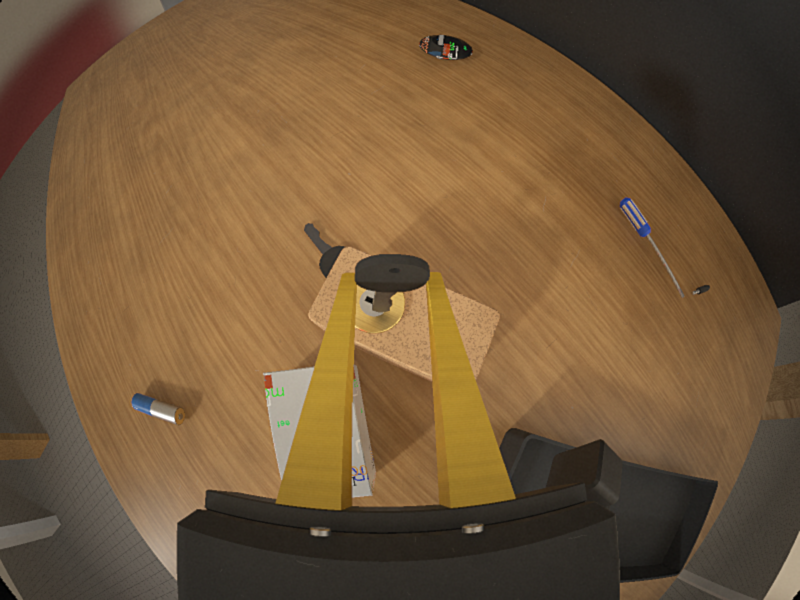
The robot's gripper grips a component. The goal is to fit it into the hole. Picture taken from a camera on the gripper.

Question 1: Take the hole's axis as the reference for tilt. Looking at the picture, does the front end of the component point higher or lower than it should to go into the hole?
lower
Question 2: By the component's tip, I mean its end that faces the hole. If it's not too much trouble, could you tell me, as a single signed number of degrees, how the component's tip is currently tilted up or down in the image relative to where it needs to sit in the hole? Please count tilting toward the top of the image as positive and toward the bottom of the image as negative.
-4°
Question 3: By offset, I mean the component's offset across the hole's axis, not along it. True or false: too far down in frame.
True
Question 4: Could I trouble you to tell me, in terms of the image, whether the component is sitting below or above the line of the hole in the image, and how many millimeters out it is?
Below, 5.8 mm
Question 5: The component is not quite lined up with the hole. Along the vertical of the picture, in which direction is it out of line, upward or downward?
Downward
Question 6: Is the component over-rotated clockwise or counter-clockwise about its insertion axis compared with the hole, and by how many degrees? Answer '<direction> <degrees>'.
counter-clockwise 25
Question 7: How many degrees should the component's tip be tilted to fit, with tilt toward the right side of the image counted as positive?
7°
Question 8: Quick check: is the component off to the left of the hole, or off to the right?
It's off to the right.
